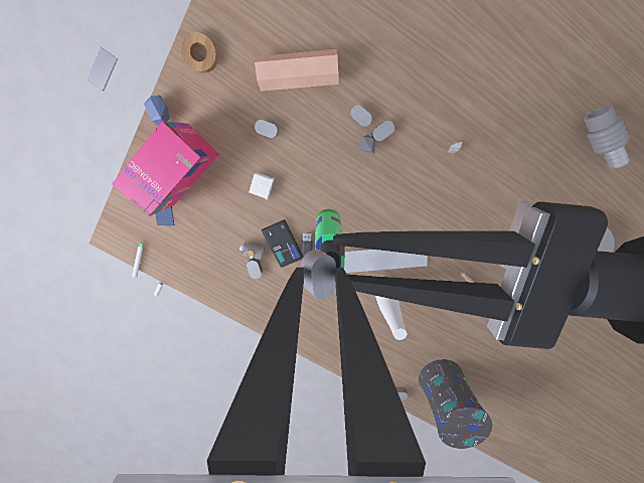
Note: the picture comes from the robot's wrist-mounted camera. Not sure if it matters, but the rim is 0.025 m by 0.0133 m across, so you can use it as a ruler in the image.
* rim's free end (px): [330, 267]
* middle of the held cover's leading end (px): [314, 270]
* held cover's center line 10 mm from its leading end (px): [322, 276]
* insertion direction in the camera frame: [0.00, -0.37, 0.93]
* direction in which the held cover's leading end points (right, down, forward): [-0.51, -0.31, 0.80]
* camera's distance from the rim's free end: 20.7 cm
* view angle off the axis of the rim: 25.5 degrees
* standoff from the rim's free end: 4.6 mm
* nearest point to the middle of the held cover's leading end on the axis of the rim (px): [330, 270]
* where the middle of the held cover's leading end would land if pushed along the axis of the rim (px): [314, 267]
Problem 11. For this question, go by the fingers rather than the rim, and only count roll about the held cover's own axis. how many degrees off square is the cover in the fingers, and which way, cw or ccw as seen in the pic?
6.7° ccw
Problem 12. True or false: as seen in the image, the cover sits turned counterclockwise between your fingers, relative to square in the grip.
True
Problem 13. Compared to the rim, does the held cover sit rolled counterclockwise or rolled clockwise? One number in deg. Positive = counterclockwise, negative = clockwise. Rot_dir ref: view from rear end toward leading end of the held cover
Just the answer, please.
6.3
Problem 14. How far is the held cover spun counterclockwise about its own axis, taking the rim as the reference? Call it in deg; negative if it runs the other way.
6.3
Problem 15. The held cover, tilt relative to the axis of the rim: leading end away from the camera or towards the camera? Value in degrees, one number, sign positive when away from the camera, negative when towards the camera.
0.8
